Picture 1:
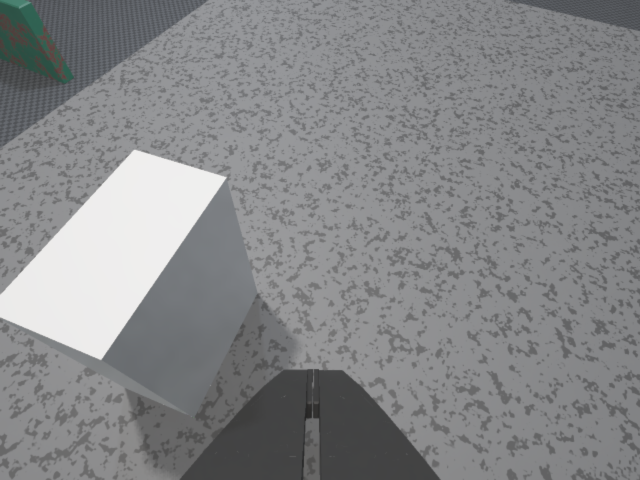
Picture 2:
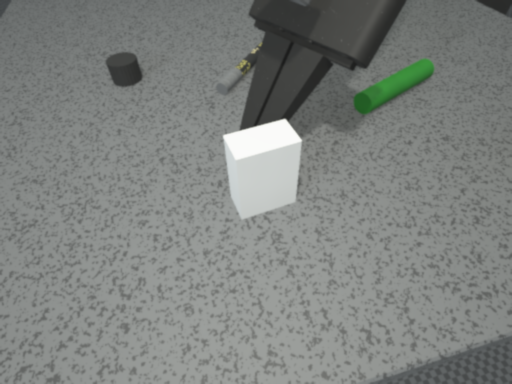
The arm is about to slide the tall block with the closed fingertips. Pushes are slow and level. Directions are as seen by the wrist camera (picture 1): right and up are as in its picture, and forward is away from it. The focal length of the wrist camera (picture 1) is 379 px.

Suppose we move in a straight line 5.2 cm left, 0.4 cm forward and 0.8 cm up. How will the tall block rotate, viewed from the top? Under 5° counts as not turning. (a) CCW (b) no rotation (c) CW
c

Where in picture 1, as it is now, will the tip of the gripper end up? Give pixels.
(168, 350)

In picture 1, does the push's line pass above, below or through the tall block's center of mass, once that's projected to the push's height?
Below it

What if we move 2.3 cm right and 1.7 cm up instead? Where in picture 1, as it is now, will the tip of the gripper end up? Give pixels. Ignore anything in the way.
(380, 326)

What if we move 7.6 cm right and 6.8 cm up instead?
(531, 180)
